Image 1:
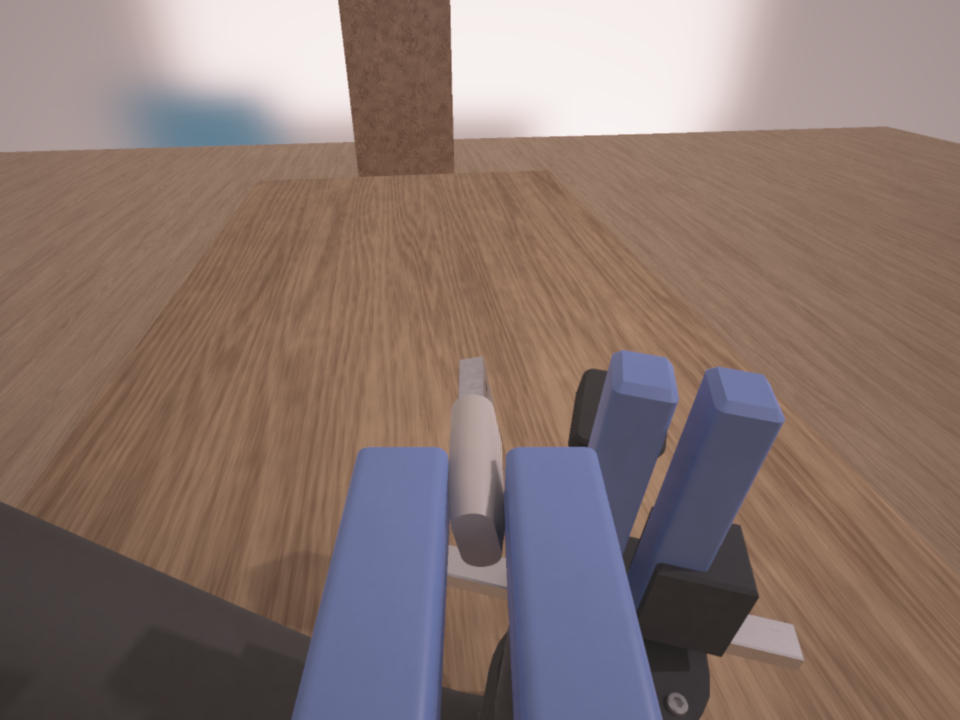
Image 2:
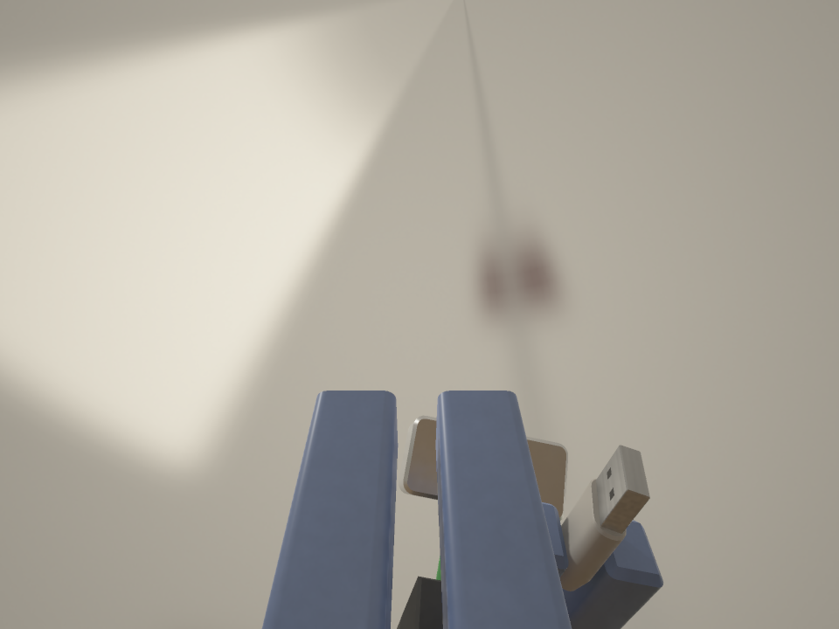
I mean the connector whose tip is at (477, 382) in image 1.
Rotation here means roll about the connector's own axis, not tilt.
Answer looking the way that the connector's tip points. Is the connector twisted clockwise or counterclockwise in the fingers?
counterclockwise
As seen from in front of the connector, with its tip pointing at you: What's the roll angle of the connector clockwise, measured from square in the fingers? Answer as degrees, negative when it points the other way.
+11
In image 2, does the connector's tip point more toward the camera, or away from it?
toward
